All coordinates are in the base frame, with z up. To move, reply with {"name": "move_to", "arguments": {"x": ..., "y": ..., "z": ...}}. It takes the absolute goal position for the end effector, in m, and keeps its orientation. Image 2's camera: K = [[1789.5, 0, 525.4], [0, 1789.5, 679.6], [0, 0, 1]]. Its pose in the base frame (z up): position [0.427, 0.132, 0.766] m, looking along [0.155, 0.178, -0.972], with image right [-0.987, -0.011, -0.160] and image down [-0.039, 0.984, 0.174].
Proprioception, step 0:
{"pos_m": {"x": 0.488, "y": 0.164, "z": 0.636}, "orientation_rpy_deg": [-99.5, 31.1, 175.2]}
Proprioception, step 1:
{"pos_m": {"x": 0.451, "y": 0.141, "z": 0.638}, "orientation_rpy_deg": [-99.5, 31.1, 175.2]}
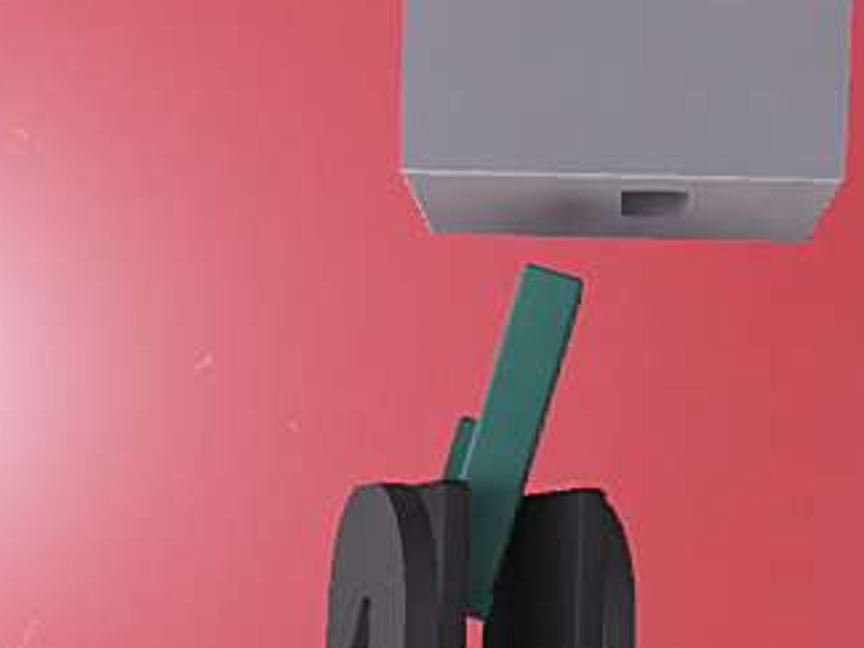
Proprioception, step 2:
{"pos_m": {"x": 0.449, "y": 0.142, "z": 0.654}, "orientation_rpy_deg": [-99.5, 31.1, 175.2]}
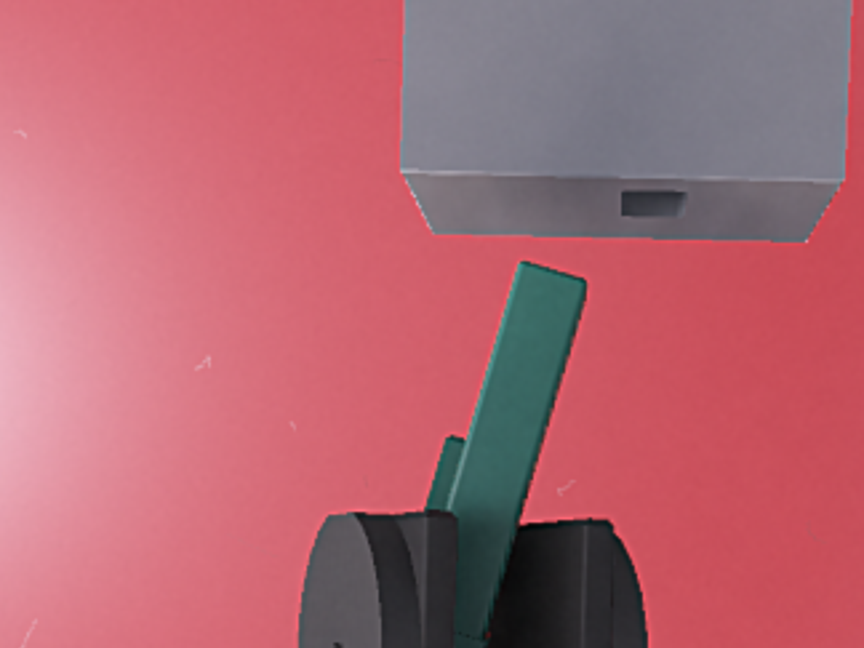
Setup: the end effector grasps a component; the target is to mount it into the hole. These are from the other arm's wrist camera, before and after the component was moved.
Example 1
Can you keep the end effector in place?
{"name": "move_to", "arguments": {"x": 0.449, "y": 0.142, "z": 0.654}}
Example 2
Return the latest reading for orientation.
[-99.5, 31.1, 175.2]
